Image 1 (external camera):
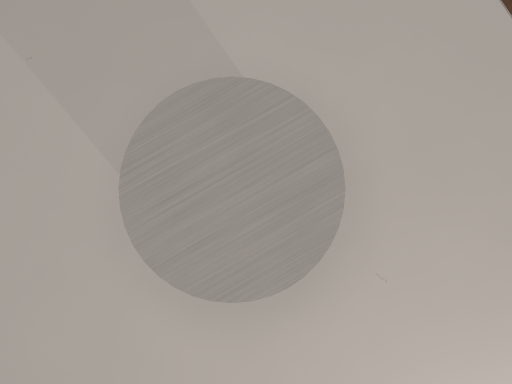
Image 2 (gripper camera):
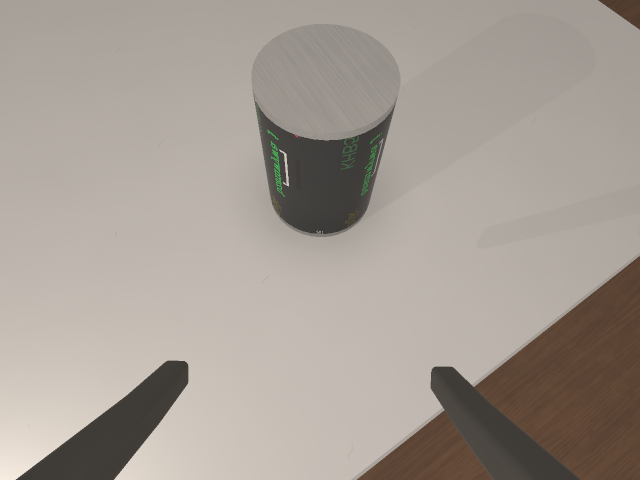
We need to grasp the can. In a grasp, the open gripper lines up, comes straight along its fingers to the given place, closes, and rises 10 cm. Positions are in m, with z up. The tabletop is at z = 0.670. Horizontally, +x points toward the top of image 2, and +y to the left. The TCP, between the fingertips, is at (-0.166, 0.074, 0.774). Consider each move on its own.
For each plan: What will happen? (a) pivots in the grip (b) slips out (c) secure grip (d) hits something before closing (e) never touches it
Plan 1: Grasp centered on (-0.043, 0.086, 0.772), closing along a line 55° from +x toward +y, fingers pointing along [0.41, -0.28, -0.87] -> b
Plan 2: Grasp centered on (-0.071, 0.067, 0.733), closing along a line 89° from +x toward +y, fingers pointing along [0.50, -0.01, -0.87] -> e
